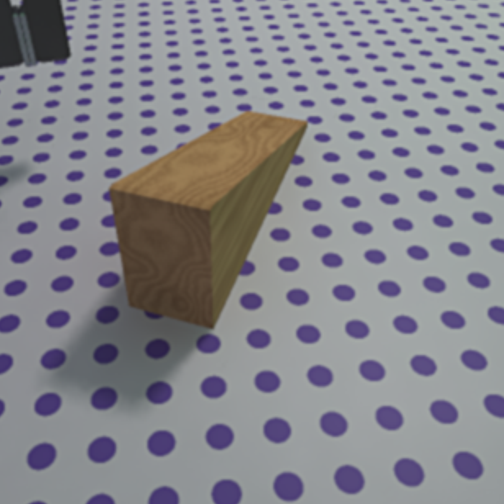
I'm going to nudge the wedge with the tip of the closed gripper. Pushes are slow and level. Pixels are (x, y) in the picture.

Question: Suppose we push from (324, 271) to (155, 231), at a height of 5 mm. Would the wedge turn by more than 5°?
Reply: Yes
